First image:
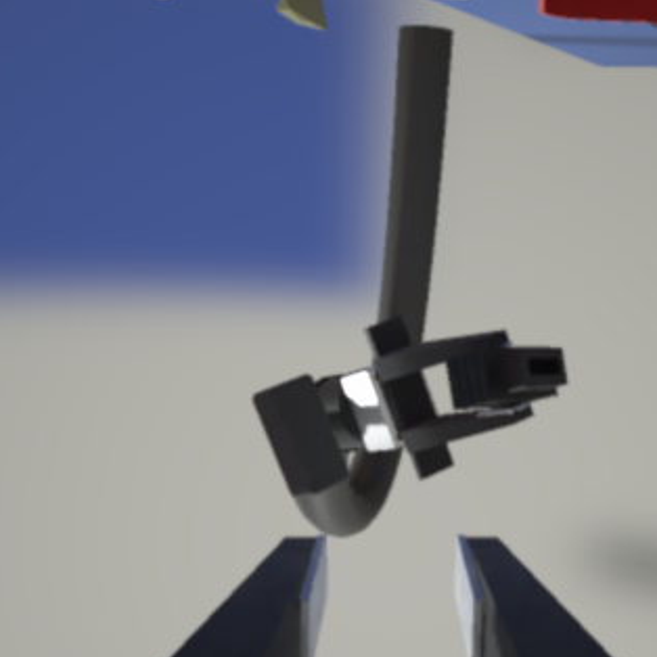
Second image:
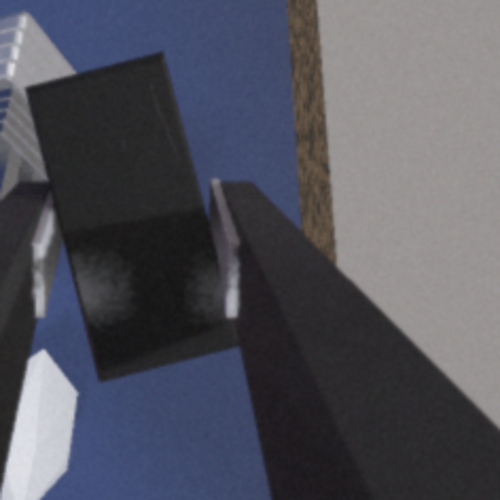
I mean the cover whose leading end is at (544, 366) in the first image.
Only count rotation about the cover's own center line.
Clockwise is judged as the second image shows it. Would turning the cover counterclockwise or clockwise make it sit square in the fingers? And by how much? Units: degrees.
Clockwise, 15°
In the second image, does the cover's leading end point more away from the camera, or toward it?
Away
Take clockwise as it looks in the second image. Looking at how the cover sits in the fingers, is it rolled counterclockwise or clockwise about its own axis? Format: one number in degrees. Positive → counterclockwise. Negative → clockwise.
15
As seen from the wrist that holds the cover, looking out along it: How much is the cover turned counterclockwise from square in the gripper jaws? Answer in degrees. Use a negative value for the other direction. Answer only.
15
